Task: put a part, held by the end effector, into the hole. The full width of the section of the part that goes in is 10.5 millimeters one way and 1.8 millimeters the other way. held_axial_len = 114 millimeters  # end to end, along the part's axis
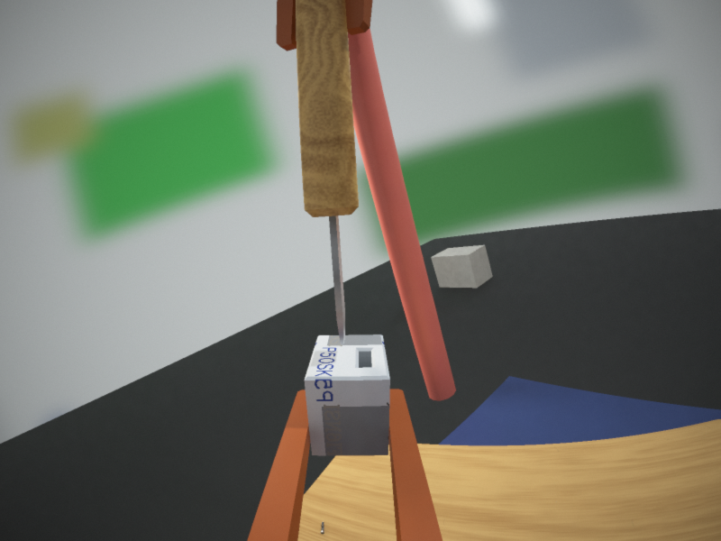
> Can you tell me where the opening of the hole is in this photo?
[365, 356]
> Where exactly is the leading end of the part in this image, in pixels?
[343, 339]
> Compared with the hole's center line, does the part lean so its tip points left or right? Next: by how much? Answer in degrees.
Right, 2.3 deg
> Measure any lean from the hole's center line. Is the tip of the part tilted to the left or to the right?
The tip is tilted to the right.
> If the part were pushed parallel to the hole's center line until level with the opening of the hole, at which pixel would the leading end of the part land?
[343, 355]
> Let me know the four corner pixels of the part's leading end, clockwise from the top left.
[342, 334], [345, 334], [343, 344], [340, 344]
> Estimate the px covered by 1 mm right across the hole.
3.4
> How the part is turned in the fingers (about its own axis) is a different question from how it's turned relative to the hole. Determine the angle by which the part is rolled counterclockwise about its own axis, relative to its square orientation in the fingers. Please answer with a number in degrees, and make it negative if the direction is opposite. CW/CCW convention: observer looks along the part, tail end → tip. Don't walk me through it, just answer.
24.2
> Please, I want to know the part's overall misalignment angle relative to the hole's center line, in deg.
2.3 deg
